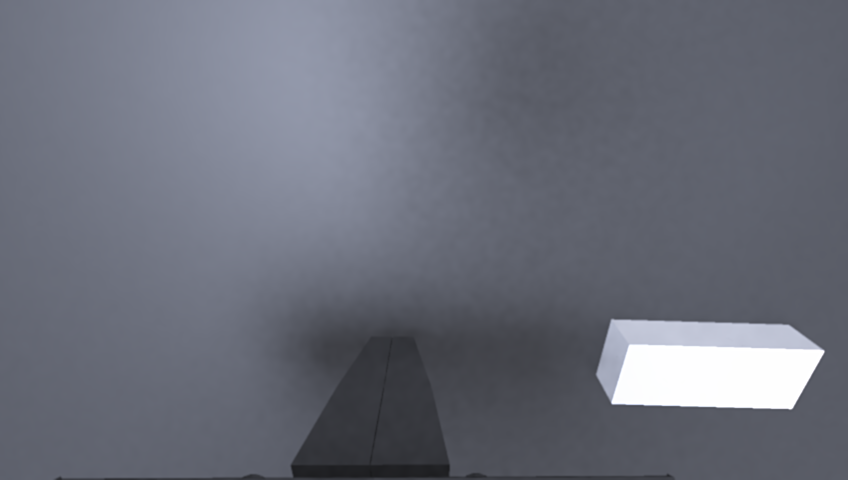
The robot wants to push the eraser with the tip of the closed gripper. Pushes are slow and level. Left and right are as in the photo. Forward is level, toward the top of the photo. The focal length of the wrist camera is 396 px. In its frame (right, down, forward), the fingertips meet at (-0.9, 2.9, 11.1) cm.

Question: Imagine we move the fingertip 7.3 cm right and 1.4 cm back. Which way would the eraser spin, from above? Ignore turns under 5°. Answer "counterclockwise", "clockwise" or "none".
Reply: counterclockwise

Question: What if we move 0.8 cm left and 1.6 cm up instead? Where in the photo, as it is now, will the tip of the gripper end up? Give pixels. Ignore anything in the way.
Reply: (356, 386)
